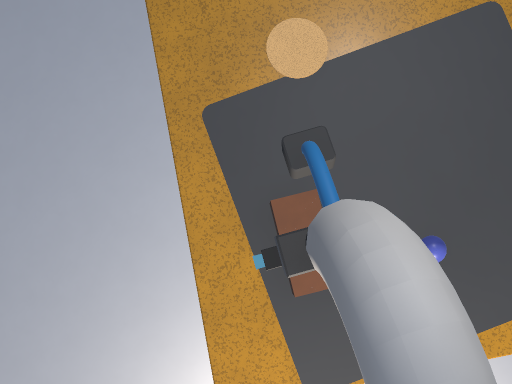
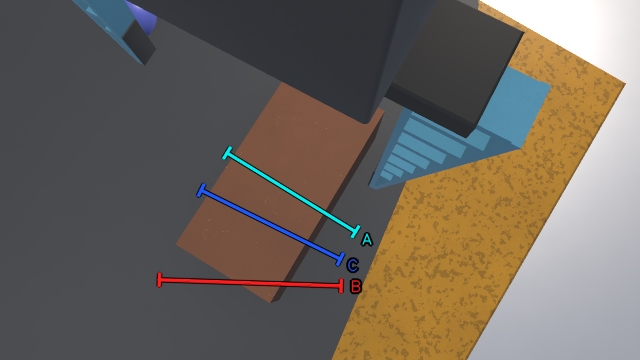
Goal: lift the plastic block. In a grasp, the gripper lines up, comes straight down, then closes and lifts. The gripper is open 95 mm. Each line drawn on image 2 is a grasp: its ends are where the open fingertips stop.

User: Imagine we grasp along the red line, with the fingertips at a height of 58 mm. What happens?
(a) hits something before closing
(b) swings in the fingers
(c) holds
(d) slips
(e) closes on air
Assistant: e
